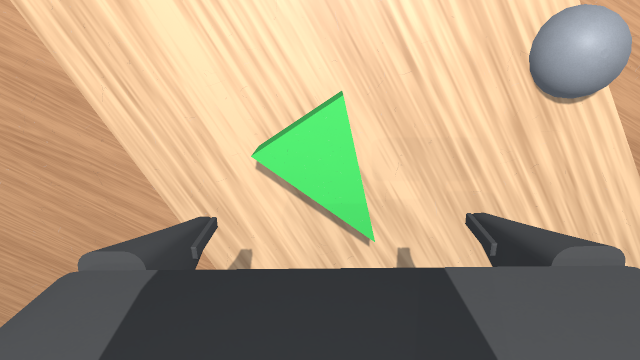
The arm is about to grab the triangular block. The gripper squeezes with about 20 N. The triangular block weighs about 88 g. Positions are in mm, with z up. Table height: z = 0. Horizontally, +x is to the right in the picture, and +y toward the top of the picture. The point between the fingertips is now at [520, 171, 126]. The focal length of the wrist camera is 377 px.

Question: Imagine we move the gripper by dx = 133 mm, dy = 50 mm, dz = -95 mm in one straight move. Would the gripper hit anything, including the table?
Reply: No.

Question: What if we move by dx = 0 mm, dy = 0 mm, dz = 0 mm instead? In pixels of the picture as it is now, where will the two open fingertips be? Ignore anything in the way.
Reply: [217, 221] and [465, 218]

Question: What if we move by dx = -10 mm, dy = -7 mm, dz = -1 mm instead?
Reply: [195, 236] and [437, 233]

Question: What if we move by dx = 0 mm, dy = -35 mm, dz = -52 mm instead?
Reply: [249, 238] and [425, 236]

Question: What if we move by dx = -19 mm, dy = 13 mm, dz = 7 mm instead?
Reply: [158, 196] and [423, 192]

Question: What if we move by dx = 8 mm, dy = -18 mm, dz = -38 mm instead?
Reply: [258, 221] and [451, 219]

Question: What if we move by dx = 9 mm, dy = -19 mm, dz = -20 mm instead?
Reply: [252, 239] and [465, 236]

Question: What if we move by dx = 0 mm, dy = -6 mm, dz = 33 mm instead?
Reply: [190, 281] and [498, 278]

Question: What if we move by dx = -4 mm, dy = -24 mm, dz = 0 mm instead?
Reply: [213, 273] and [448, 271]
